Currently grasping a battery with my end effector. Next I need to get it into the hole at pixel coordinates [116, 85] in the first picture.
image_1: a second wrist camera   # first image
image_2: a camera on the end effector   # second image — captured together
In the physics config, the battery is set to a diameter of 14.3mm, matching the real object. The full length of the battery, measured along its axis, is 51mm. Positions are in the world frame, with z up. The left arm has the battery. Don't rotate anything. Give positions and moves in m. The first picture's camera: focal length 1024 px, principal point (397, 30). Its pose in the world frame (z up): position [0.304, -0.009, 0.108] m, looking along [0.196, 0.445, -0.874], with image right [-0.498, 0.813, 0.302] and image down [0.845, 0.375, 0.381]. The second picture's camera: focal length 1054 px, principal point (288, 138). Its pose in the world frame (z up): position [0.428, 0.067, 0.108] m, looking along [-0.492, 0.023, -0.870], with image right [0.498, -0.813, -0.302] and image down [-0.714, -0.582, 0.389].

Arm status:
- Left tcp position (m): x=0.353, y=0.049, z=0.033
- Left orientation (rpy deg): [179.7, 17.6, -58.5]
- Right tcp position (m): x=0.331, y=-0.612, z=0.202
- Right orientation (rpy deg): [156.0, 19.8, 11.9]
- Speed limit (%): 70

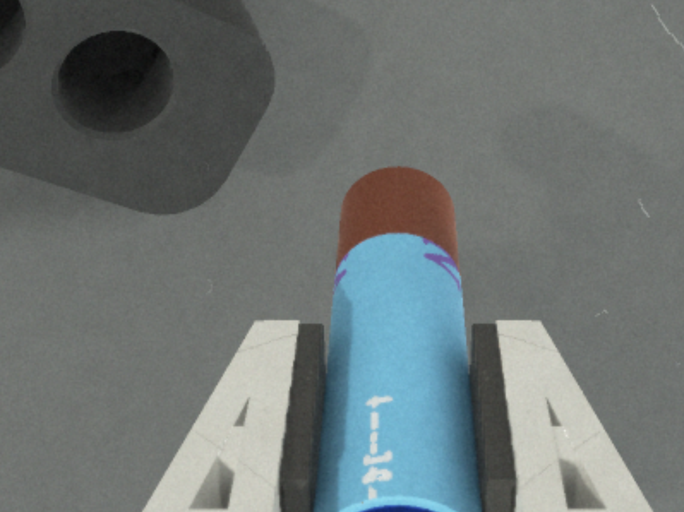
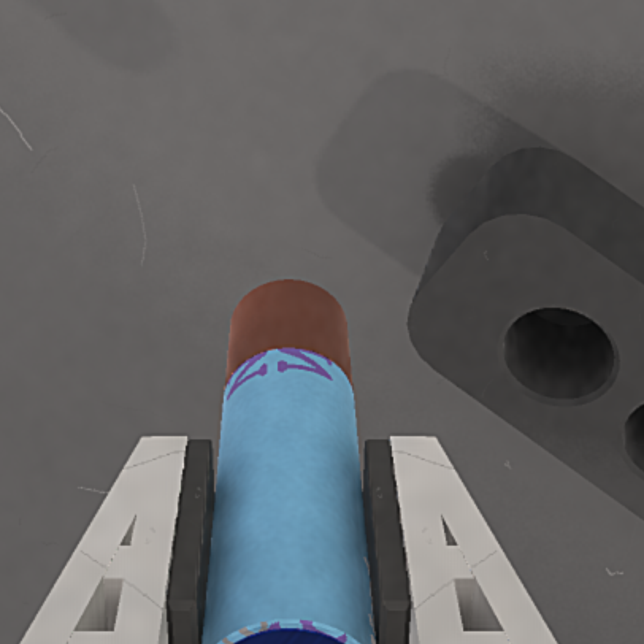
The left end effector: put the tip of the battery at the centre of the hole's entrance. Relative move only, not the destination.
x=0.006, y=-0.033, z=-0.022

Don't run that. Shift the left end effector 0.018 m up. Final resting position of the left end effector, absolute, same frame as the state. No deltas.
x=0.353, y=0.049, z=0.051
